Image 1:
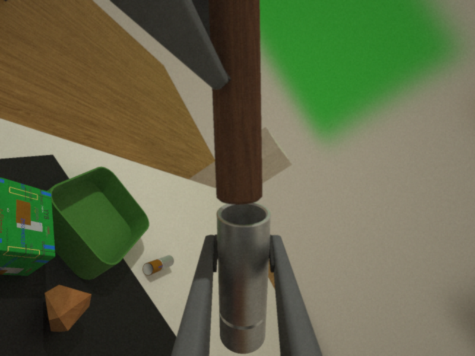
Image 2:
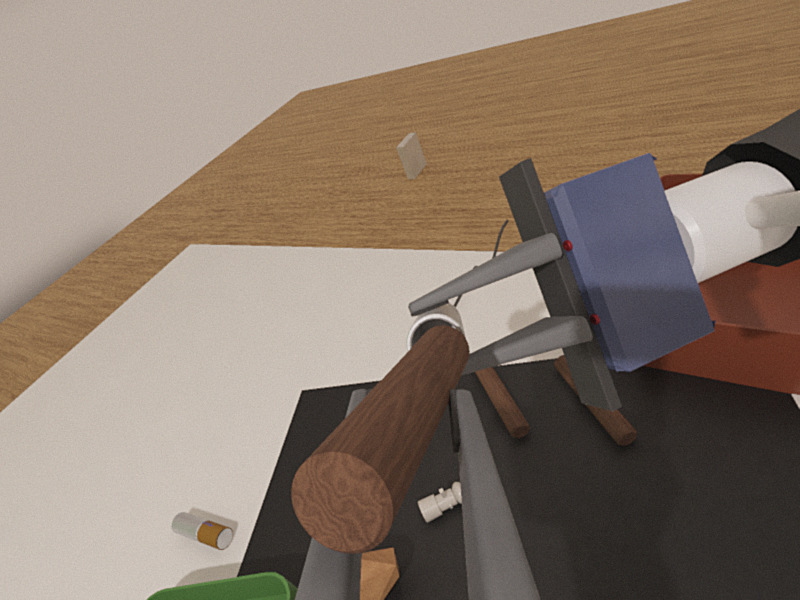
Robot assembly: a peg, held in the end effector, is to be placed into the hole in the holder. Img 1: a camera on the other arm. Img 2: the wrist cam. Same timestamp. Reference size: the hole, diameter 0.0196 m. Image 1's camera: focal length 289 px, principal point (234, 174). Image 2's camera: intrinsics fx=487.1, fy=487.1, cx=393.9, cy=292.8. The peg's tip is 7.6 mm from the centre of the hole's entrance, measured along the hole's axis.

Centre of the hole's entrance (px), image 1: (243, 212)
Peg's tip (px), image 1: (239, 199)
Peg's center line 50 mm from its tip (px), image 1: (236, 74)
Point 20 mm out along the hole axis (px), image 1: (244, 168)
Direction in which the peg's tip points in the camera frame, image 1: [0.03, 0.99, 0.16]
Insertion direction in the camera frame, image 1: [0.00, 0.94, 0.35]
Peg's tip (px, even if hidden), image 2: (444, 349)
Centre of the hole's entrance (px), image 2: (436, 344)
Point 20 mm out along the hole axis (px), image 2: (434, 353)
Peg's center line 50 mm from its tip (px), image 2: (413, 396)
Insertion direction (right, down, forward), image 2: [0.11, -0.06, 0.99]
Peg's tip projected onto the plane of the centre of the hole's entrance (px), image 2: (444, 345)
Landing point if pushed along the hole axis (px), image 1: (239, 215)

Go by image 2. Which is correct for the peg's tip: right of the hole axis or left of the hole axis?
Right

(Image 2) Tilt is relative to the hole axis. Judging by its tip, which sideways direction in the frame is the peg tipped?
Right

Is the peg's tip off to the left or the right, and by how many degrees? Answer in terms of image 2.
The right, 10°

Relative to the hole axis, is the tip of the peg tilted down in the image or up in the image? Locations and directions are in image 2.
Up

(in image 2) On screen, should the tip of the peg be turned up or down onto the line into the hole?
down

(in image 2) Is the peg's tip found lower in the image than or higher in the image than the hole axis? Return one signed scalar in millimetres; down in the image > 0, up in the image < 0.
1

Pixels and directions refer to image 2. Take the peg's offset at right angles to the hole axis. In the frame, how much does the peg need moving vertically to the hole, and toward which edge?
1 mm, toward the top edge

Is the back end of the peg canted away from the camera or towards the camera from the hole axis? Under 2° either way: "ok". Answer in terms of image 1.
Away

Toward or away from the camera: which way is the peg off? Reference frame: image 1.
Toward the camera

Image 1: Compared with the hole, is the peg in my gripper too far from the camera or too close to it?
It's too close to the camera.
